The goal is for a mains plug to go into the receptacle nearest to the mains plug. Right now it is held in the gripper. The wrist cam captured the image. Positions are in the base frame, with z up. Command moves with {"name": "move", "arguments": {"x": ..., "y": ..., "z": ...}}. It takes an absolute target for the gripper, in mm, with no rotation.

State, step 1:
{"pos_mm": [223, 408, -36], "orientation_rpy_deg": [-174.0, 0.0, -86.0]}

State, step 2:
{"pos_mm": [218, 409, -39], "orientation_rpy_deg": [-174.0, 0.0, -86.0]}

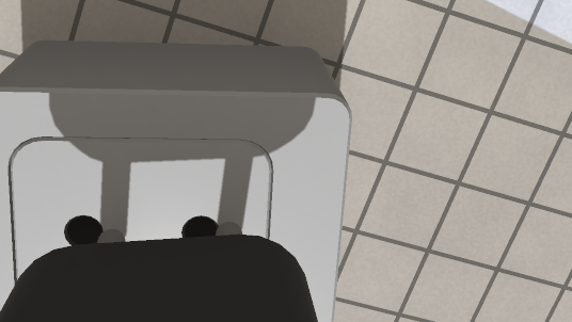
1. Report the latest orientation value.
[-174.0, 0.0, -86.0]

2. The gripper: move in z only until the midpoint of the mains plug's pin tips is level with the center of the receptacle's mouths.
{"name": "move", "arguments": {"x": 218, "y": 409, "z": -39}}
